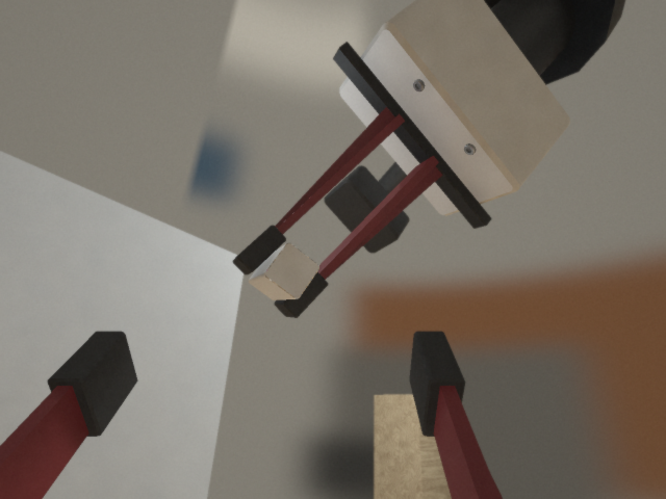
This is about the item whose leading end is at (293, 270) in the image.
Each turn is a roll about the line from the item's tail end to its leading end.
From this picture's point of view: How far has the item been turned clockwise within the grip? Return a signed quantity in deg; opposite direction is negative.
-9
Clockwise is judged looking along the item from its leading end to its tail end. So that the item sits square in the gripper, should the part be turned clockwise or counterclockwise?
clockwise
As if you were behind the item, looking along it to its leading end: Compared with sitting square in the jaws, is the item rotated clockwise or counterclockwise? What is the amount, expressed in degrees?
clockwise, 9°
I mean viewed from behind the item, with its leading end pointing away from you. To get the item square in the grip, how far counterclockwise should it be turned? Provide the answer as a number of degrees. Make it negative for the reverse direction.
9
